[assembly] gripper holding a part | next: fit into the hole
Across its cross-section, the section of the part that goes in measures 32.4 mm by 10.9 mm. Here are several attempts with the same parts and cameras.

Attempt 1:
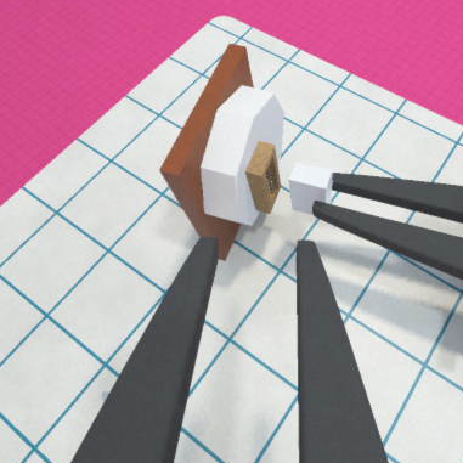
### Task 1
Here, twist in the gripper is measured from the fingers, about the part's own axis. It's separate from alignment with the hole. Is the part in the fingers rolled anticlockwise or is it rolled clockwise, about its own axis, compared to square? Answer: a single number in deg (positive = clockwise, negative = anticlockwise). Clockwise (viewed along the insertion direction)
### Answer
0
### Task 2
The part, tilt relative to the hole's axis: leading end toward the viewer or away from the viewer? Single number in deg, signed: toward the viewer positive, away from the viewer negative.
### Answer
0
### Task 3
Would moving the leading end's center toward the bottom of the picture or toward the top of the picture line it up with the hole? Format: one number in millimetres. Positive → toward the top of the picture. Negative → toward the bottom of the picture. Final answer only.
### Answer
0.0
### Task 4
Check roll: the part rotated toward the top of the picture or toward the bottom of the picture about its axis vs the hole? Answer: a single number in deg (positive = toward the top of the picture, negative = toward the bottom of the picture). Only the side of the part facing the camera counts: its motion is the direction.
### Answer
0
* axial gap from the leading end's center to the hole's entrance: 11.7 mm

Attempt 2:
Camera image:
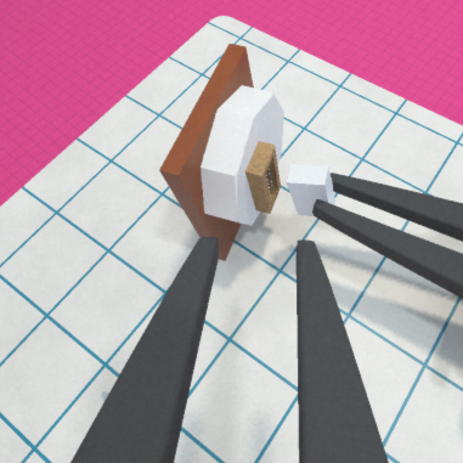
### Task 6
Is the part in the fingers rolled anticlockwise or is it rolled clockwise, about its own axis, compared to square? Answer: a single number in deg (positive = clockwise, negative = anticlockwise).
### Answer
-7
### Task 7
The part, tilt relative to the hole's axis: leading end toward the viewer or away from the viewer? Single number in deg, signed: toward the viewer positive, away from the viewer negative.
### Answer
-4
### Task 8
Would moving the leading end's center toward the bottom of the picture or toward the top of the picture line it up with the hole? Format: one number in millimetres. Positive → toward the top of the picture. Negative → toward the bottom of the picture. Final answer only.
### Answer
2.0
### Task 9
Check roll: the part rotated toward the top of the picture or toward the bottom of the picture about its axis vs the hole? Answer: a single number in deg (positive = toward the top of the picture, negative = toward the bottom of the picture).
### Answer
1
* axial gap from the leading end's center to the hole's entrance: 12.9 mm

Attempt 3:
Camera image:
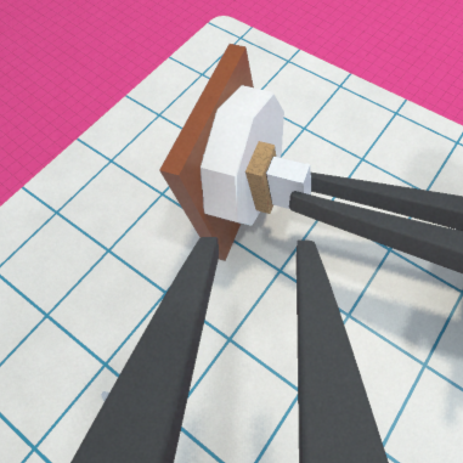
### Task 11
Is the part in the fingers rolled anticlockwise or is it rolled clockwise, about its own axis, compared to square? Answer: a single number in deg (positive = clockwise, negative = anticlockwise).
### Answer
-31
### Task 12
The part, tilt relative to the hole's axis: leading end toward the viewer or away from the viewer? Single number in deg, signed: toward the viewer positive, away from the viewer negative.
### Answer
0
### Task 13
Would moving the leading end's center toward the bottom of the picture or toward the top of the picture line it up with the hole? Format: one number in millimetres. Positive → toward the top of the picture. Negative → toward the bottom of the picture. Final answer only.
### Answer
0.0
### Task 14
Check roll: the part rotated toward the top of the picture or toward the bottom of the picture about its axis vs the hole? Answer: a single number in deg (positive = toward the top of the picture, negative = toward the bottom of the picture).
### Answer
0
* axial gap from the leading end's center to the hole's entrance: 0.1 mm

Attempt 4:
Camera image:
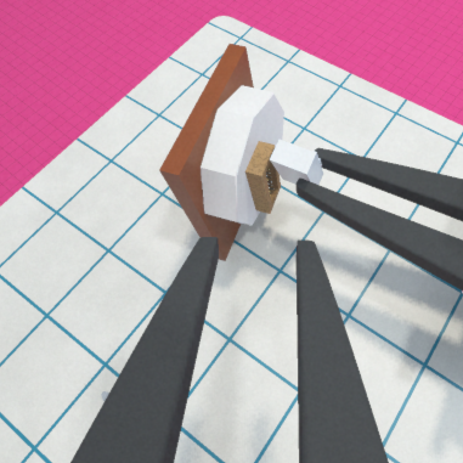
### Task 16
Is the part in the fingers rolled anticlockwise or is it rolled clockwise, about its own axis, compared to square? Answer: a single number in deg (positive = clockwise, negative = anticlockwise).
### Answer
-16
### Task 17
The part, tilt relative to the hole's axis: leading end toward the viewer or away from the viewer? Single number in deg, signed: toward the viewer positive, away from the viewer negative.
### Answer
-3
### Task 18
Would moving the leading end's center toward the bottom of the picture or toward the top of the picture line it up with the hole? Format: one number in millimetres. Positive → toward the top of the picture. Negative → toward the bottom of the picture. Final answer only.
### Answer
-11.6
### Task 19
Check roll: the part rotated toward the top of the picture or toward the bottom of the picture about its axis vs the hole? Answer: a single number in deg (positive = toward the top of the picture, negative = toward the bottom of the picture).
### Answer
-16
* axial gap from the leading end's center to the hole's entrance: 4.7 mm
